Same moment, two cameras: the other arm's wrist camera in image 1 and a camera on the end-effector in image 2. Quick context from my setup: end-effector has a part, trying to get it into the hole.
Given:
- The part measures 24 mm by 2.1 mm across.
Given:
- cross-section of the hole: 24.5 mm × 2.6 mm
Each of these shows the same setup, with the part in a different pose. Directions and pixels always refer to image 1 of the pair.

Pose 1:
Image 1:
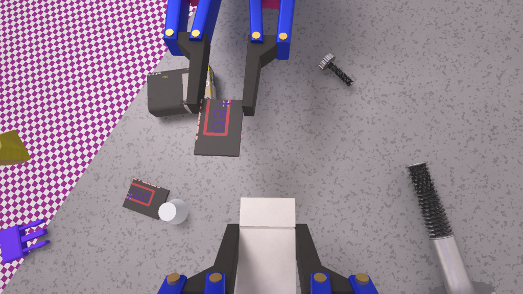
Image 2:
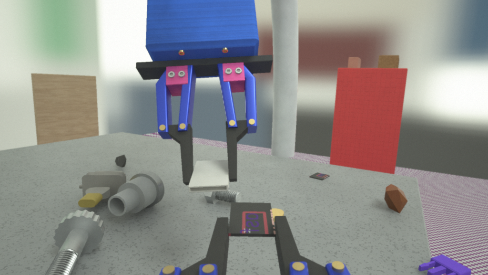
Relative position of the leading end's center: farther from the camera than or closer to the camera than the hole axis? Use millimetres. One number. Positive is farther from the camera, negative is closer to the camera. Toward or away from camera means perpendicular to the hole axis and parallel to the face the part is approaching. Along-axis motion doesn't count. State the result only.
3.3
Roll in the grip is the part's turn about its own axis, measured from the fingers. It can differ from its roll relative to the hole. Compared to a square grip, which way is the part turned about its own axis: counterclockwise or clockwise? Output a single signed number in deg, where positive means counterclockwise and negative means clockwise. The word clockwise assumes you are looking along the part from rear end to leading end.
-2.8
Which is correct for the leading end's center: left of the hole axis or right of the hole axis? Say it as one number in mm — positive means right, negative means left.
-27.4
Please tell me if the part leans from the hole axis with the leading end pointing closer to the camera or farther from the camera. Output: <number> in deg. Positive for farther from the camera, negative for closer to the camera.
1.8
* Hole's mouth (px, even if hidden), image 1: (267, 198)
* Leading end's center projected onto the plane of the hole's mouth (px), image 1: (213, 197)

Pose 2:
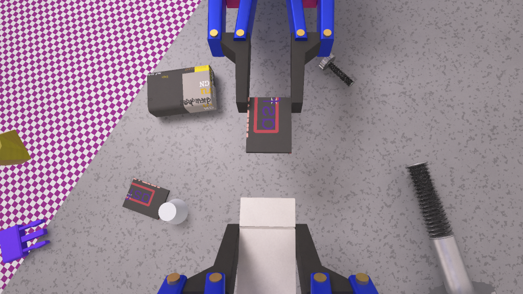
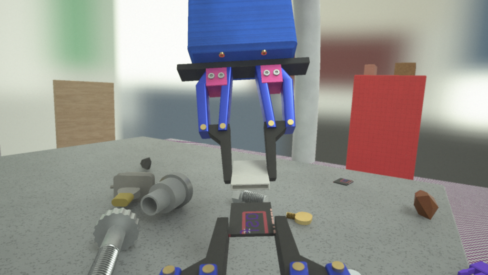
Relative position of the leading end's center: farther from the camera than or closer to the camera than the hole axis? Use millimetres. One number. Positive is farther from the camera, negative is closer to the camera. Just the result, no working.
0.0
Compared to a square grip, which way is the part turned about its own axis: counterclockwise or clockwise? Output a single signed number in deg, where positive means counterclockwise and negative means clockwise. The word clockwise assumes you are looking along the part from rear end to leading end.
0.0
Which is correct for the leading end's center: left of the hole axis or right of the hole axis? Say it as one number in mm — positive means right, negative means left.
0.0
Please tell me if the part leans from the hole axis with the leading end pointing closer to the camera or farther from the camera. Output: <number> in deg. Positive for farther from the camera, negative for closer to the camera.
0.0
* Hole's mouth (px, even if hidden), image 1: (267, 198)
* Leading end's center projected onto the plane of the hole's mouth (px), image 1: (267, 198)
